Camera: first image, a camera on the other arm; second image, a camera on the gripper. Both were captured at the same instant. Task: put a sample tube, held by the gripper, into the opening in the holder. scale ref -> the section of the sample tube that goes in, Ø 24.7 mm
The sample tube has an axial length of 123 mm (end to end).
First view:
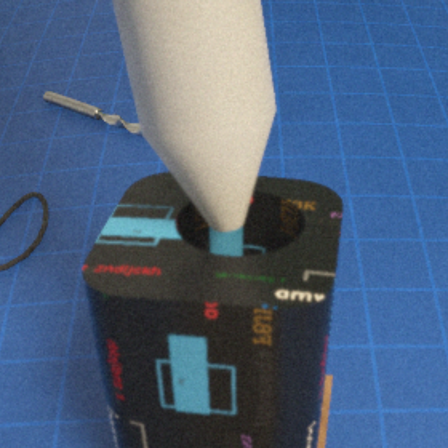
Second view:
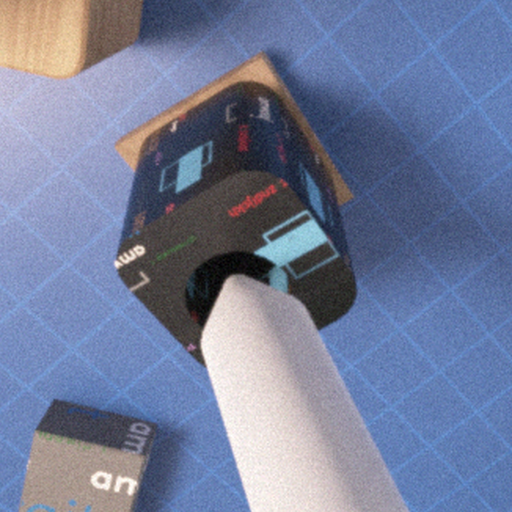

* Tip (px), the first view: [228, 225]
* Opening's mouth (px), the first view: [239, 220]
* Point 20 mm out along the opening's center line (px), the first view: [240, 130]
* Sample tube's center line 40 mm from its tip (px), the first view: [191, 26]
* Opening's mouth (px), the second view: [238, 296]
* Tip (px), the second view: [237, 285]
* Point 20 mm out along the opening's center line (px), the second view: [239, 345]
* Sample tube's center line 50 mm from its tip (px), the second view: [290, 416]
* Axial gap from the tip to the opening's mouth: 1 mm
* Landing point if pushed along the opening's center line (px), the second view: [237, 283]
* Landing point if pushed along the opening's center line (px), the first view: [228, 228]
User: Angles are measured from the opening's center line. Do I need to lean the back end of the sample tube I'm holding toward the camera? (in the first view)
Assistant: Yes.
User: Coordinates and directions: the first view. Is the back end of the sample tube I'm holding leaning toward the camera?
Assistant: No.
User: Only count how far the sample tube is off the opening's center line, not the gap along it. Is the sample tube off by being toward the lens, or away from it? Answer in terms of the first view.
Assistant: Toward the lens, 3 mm.
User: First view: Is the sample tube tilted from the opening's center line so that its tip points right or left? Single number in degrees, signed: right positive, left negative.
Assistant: 9
